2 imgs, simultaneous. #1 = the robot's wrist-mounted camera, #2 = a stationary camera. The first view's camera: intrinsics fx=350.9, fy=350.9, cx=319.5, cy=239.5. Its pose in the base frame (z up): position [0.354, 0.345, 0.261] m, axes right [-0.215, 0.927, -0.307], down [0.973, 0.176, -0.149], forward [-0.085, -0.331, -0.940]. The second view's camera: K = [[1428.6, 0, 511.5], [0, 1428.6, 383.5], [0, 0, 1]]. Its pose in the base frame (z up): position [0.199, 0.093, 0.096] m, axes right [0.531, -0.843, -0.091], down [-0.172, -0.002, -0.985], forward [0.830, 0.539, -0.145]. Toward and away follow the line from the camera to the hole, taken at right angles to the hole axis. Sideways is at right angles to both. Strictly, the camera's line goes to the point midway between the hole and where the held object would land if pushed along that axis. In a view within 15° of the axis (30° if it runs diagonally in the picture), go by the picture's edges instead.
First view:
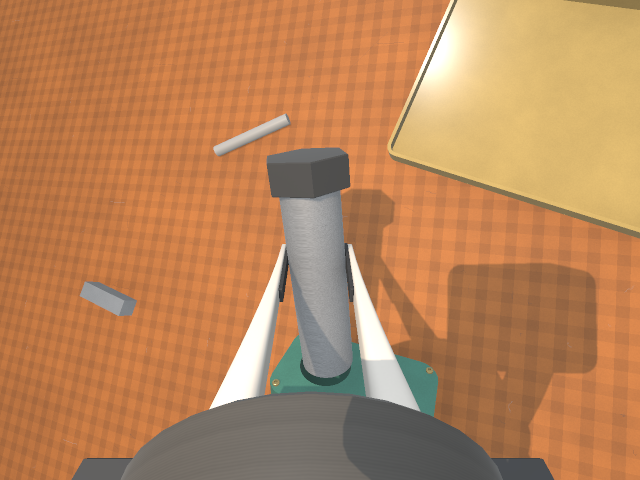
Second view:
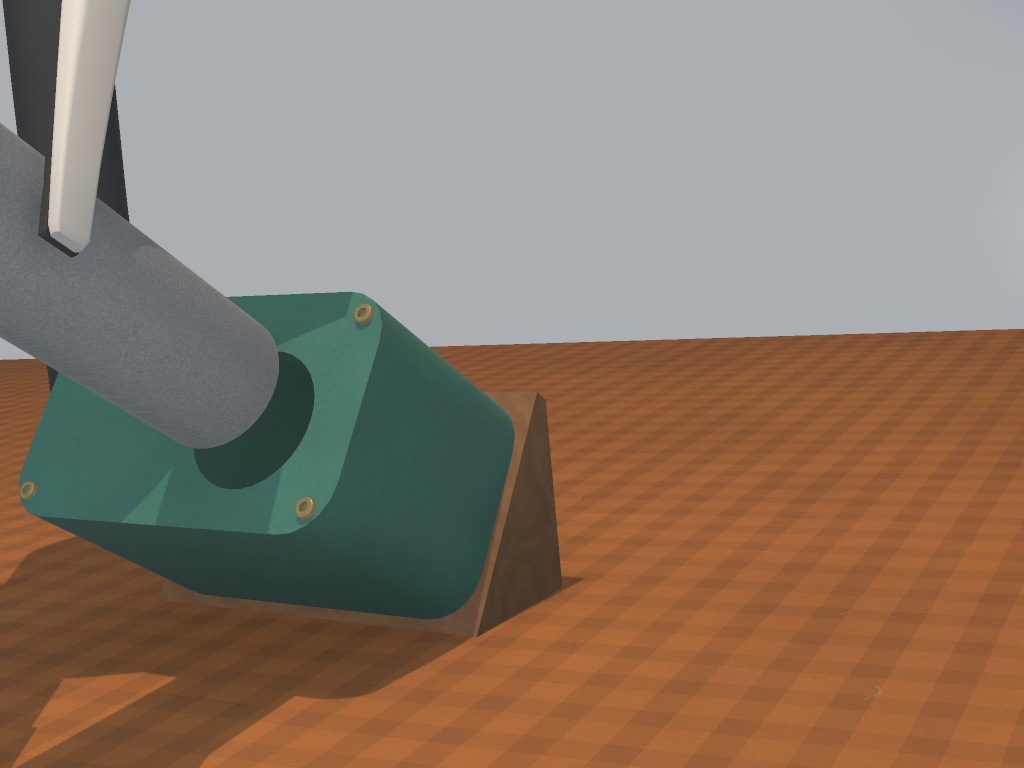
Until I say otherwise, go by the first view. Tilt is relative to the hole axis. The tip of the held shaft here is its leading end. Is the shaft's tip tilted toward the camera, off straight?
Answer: Yes.
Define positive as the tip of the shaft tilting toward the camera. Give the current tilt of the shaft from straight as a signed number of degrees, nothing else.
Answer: 5
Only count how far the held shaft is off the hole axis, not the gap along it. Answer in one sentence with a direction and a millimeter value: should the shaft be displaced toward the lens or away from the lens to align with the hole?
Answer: It should be displaced 4.6 mm away from the lens.
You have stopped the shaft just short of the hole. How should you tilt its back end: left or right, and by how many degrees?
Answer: Right, 6°
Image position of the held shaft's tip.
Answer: [327, 359]
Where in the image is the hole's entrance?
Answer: [325, 364]
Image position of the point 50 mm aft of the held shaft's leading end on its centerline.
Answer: [319, 283]
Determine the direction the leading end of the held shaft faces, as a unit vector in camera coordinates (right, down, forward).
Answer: [0.09, 0.92, 0.39]
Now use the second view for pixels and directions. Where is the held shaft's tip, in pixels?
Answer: [217, 381]
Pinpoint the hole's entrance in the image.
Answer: [252, 418]
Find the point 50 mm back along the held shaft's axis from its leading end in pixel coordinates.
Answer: [49, 267]
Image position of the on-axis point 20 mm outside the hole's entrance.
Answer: [186, 376]
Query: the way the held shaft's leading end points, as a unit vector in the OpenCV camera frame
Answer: [0.39, 0.38, 0.84]
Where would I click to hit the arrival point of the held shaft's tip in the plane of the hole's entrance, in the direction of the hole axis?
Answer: [247, 401]
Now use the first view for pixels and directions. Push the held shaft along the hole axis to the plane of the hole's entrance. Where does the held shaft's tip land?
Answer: [327, 370]
